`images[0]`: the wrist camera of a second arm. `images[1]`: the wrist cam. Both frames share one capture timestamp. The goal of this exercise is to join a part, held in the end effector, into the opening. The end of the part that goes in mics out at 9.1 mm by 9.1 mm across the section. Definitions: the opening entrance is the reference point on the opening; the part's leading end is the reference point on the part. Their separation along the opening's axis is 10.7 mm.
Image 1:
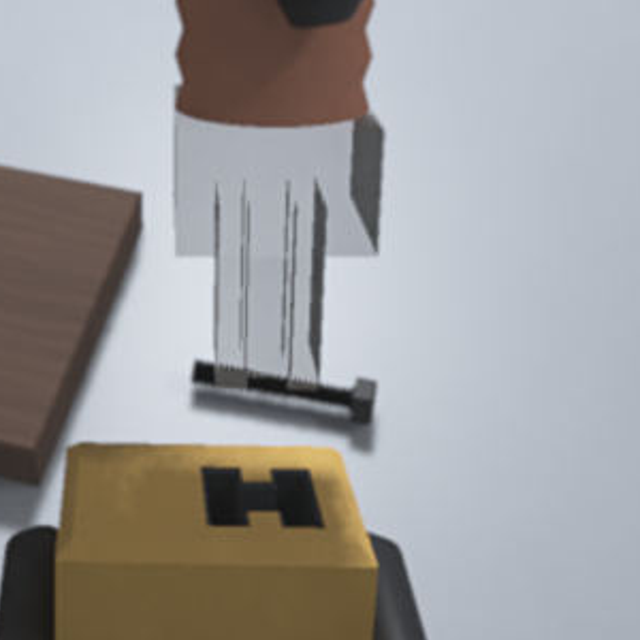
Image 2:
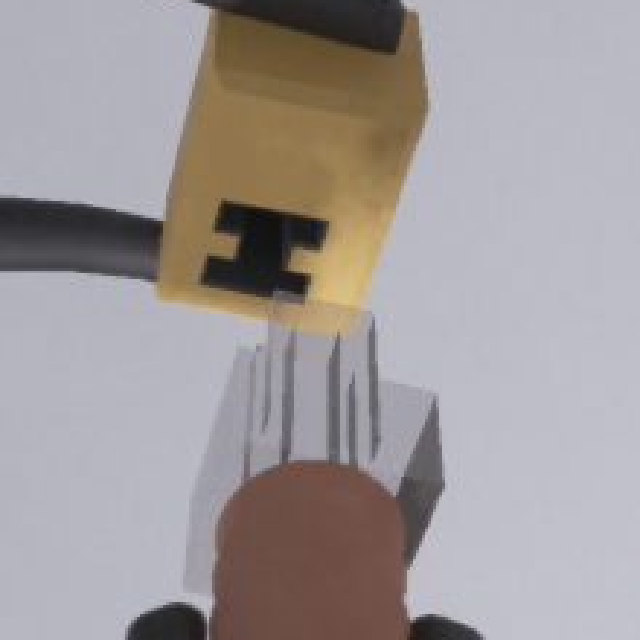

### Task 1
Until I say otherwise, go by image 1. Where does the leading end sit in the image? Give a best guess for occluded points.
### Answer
(264, 368)
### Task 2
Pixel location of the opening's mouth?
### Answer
(260, 496)
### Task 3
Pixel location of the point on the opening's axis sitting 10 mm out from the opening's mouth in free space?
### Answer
(265, 397)
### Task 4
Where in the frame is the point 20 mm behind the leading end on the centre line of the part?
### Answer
(269, 161)
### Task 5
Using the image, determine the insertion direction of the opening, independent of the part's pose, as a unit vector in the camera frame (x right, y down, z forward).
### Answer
[-0.01, 0.96, 0.29]
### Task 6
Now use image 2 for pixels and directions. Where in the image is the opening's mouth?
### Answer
(263, 253)
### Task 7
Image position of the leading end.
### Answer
(311, 338)
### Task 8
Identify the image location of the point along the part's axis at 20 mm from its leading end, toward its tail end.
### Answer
(309, 494)
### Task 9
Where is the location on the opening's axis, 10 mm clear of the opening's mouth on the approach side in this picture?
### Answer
(261, 320)
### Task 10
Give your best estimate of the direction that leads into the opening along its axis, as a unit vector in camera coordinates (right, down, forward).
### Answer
[0.09, -0.54, 0.84]
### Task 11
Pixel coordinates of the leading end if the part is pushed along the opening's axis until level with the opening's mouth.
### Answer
(311, 265)
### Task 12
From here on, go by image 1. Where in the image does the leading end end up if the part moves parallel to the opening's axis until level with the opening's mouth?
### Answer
(258, 470)
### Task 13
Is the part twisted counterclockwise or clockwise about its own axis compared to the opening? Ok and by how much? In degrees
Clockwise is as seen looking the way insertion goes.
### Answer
1° clockwise
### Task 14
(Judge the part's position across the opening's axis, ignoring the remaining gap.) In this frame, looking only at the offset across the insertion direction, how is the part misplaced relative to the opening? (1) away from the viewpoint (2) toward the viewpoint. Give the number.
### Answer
1
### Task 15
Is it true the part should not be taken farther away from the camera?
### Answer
Yes
